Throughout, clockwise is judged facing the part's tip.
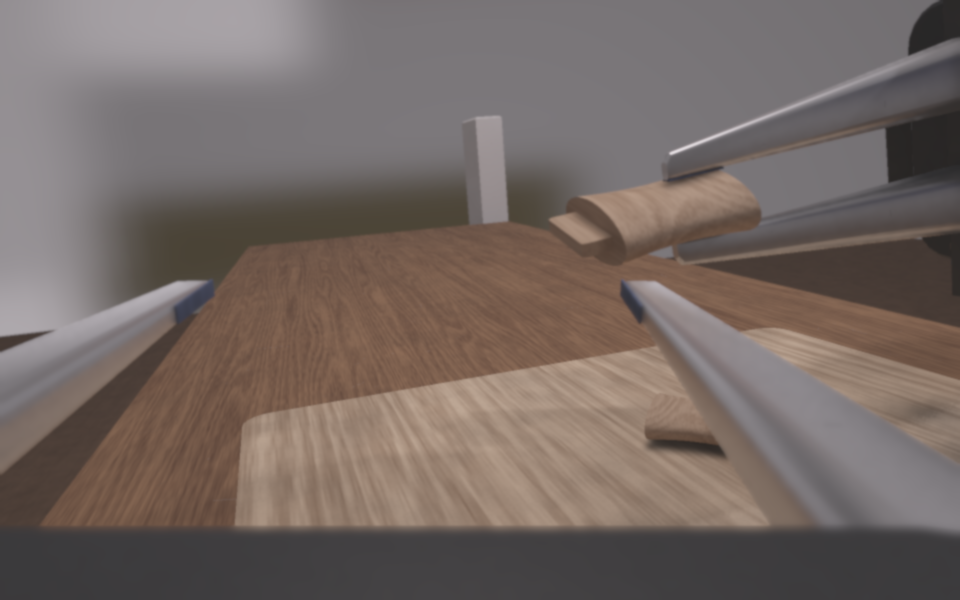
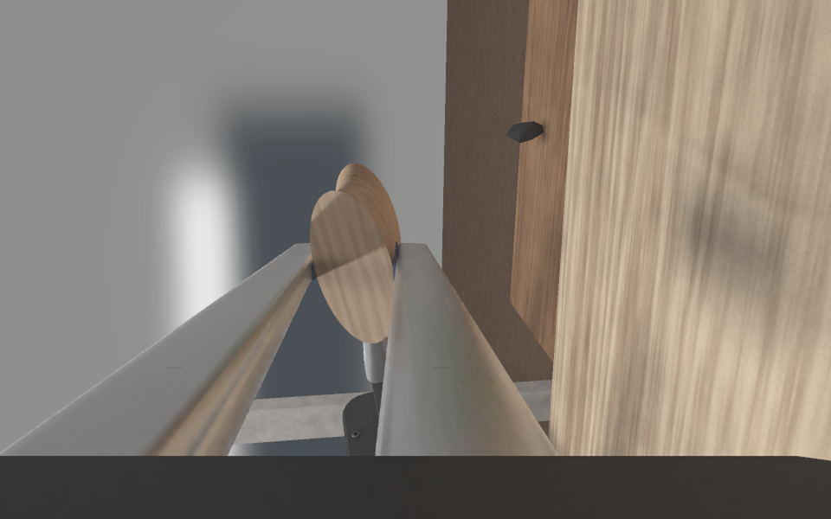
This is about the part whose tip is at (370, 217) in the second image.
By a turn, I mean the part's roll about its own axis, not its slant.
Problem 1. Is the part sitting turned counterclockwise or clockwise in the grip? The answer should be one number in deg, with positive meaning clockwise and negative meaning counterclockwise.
14

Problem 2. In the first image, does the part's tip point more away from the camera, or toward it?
Toward
